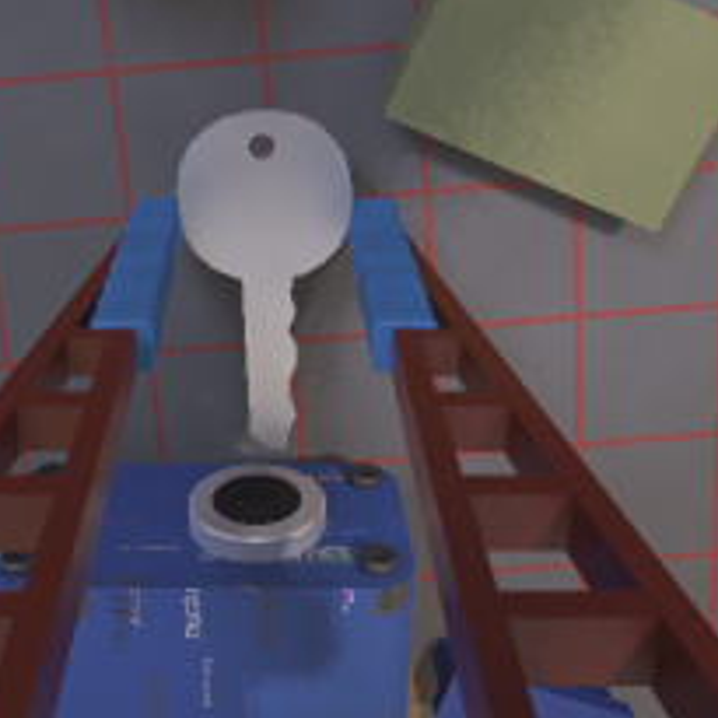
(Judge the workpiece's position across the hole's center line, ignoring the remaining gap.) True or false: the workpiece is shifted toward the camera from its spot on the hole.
False

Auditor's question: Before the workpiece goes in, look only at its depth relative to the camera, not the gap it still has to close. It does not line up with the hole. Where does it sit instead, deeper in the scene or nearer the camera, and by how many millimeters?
Deeper in the scene, 8.5 mm

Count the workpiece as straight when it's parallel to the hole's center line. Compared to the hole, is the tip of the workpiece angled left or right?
Right.

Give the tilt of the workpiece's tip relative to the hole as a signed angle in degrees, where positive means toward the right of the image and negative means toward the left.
+3°

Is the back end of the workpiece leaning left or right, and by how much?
Left, 3°

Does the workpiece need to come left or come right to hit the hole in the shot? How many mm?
Left, 3.3 mm

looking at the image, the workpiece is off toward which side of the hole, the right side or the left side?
the right side
